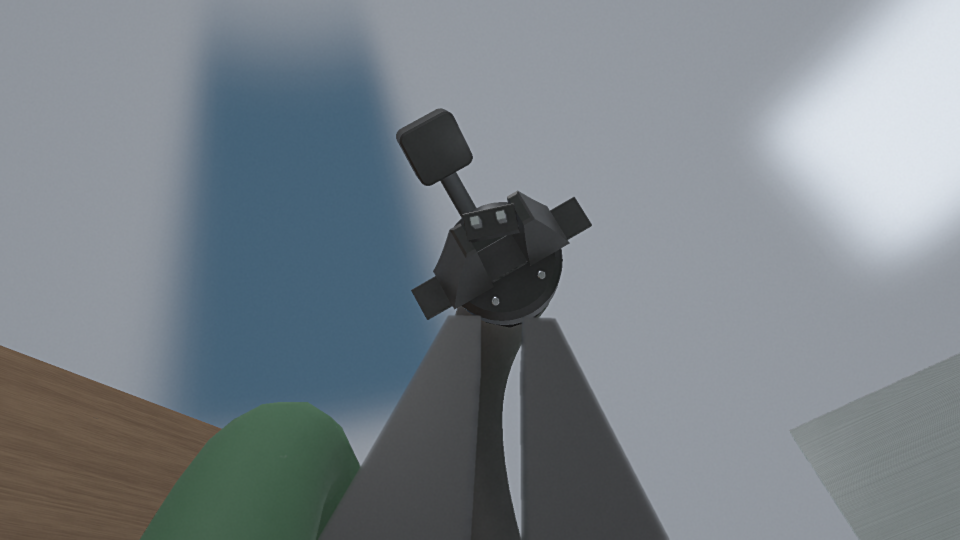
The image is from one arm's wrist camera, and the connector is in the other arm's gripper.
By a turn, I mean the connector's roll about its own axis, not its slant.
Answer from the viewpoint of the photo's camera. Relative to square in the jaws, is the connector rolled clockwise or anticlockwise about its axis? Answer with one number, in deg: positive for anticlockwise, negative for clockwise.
-19
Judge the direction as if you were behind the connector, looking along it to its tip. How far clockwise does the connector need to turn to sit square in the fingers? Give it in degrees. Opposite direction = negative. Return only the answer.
+19
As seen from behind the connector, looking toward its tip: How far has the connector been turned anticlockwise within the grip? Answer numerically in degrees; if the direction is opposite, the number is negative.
+19
